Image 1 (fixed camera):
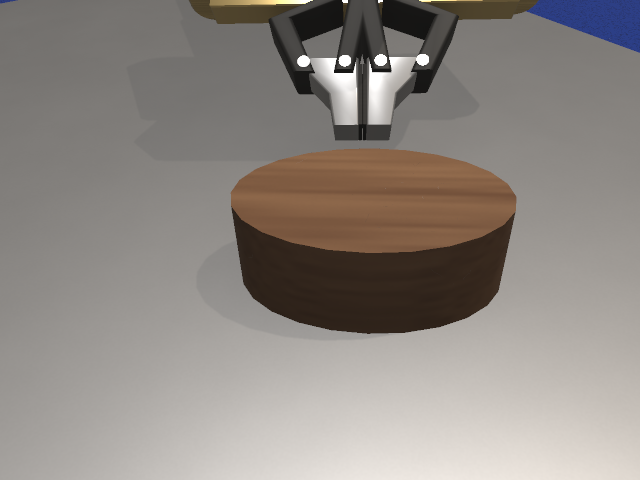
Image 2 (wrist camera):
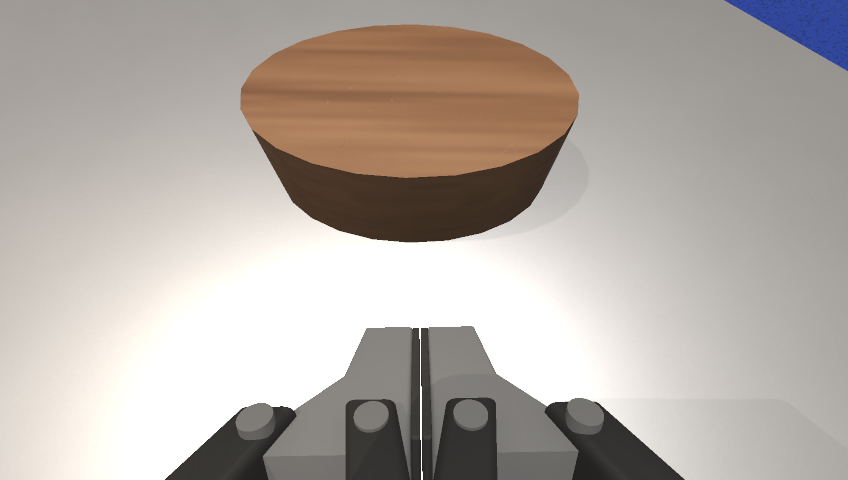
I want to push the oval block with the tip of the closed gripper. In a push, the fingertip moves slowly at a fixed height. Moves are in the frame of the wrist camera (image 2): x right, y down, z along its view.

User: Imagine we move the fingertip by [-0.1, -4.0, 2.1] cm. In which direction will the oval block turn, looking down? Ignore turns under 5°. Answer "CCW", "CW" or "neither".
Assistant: neither
